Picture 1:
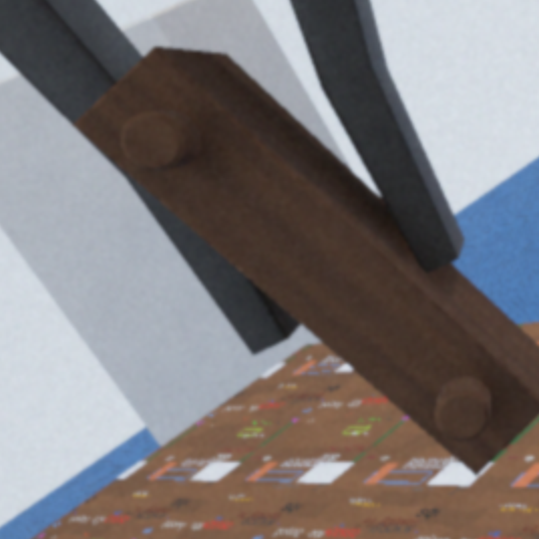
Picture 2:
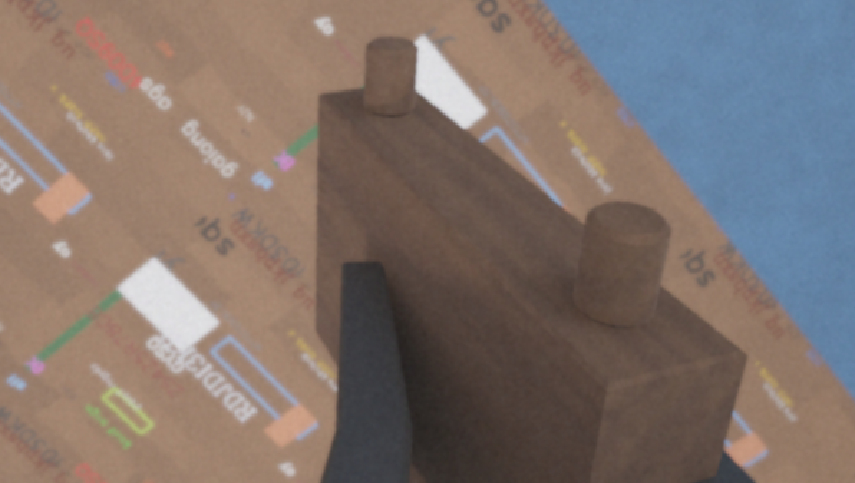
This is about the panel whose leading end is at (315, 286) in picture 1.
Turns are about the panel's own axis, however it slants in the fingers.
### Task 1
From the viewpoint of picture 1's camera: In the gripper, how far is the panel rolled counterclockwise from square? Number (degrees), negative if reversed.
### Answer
19
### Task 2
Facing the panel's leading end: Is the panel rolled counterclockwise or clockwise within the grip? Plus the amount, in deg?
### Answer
counterclockwise, 19°
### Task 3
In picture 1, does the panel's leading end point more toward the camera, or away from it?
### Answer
toward
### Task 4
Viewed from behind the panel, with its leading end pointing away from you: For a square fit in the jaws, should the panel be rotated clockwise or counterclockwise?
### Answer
counterclockwise
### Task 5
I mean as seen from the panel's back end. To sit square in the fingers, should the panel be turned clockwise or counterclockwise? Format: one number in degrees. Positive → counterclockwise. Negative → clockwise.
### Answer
19
